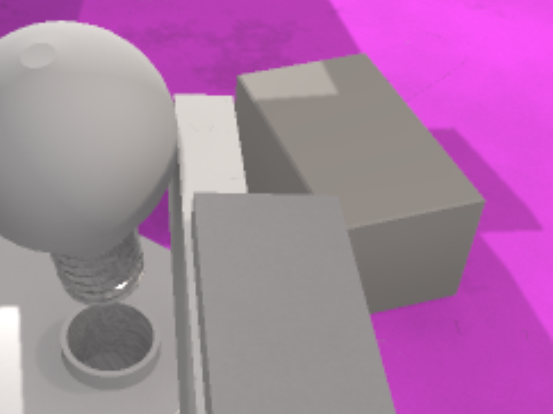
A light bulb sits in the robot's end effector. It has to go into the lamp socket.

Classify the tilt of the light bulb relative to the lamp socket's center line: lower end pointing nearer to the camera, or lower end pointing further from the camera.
Further
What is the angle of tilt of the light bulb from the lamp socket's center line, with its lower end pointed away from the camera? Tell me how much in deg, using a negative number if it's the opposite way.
9
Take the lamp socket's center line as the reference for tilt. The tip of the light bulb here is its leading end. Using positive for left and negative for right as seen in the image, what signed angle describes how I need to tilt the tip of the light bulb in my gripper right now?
8°
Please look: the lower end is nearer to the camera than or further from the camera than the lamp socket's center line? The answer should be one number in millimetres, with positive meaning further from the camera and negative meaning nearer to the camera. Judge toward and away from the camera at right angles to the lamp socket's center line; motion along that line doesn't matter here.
0.3
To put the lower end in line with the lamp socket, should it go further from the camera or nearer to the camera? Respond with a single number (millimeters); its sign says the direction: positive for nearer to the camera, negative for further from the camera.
0.3
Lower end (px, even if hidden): (102, 270)
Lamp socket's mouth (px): (110, 335)
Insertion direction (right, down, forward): [0.03, 0.75, 0.66]
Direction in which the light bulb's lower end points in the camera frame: [0.17, 0.63, 0.75]
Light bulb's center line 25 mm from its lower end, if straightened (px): (98, 172)
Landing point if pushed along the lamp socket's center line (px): (105, 334)
